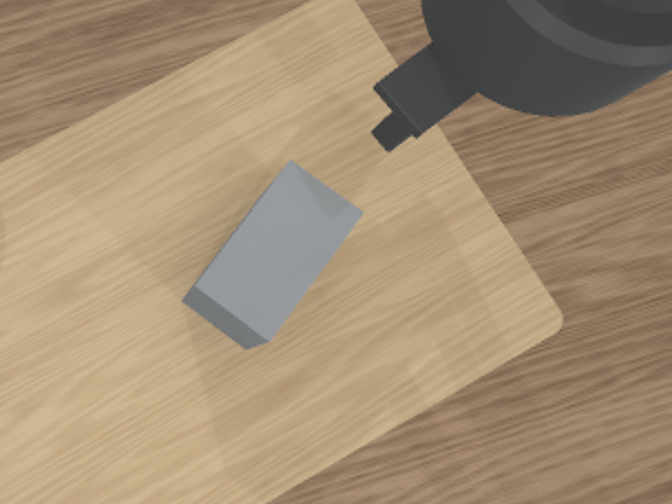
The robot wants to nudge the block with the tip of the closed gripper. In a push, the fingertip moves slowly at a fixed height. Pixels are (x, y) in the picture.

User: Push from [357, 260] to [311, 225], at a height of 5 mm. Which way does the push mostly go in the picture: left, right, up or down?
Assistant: left

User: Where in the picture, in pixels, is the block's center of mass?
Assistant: [266, 259]

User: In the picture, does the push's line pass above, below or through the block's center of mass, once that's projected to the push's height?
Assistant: Above it

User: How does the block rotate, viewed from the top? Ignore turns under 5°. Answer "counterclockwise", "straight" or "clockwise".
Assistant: counterclockwise
